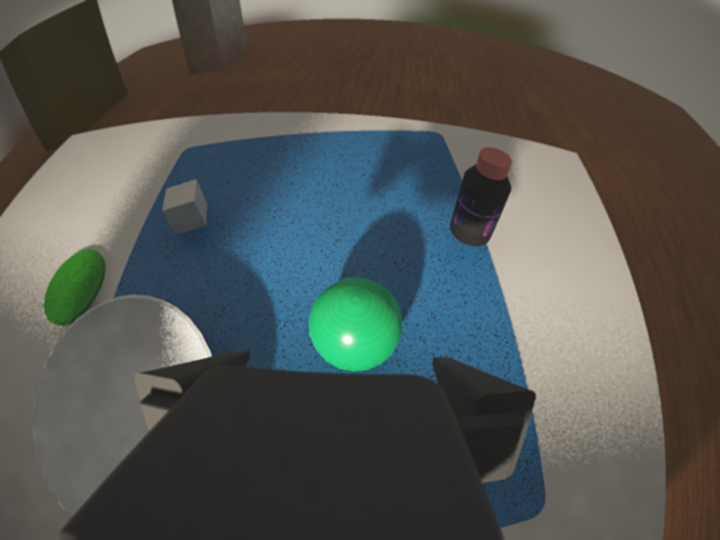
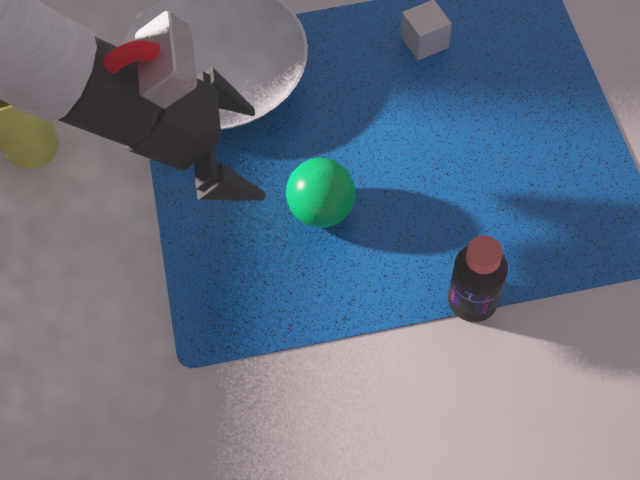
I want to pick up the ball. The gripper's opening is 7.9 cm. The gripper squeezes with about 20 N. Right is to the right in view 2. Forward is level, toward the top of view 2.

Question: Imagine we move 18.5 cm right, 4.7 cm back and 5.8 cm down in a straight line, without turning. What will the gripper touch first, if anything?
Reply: The bottle
